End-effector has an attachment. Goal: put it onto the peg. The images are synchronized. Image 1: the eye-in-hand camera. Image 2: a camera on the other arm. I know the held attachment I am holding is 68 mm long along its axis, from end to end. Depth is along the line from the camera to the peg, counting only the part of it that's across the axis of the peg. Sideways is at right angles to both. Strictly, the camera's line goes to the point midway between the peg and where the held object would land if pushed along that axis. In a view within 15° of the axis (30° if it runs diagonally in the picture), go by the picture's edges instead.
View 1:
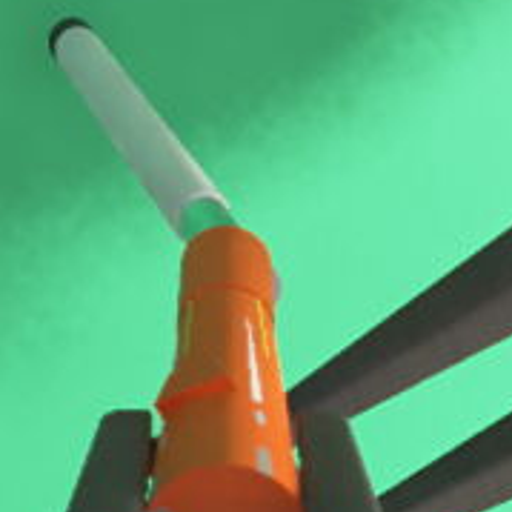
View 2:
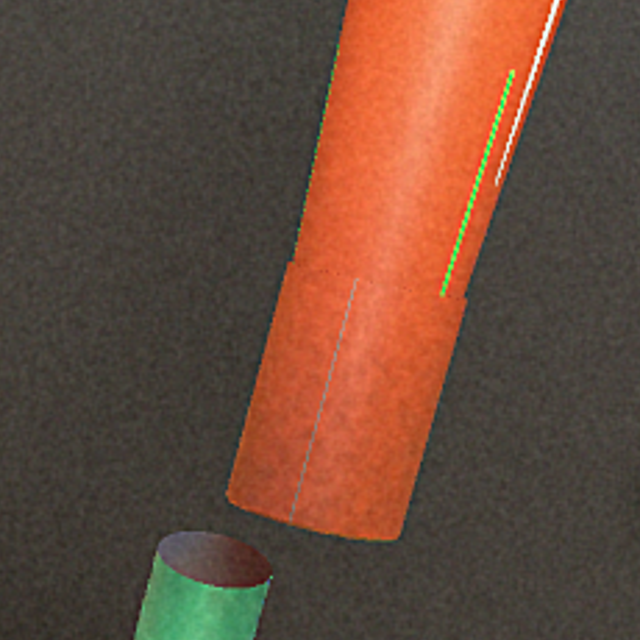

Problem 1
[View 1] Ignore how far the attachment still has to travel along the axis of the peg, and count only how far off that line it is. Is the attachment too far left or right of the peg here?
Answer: left
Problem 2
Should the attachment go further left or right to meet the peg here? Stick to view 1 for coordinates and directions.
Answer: right
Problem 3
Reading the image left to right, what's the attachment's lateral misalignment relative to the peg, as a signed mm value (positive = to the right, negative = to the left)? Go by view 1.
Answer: -1.3 mm
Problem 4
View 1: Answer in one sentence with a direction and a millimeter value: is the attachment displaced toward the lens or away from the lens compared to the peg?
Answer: It is displaced 8.4 mm toward the lens.
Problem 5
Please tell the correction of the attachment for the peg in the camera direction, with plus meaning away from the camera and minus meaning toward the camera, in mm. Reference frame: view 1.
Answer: +8.4 mm
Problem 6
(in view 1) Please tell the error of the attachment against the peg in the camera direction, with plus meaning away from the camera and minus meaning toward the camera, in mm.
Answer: -8.4 mm
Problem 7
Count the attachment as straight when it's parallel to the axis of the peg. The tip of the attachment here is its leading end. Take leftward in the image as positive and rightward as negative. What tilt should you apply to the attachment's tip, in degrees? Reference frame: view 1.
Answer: 15°
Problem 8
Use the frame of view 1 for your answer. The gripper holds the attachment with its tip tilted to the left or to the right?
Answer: The tip is tilted to the right.
